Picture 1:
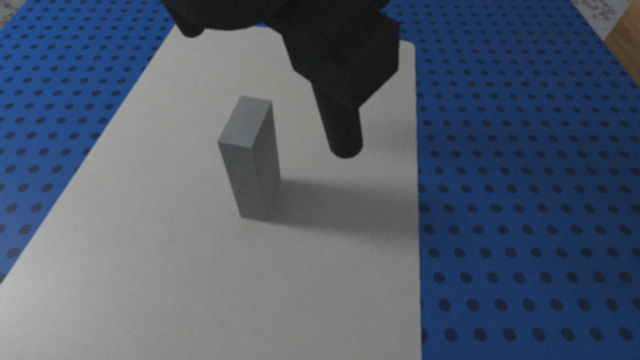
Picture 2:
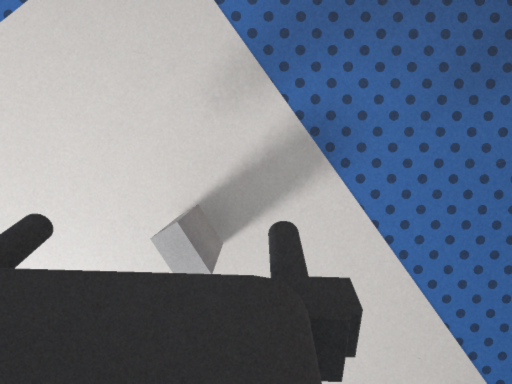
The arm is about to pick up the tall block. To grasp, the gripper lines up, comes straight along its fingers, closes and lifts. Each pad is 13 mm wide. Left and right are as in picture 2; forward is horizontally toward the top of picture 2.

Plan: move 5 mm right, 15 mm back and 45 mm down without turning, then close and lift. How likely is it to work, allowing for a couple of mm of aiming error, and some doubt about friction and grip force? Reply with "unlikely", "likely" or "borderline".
likely
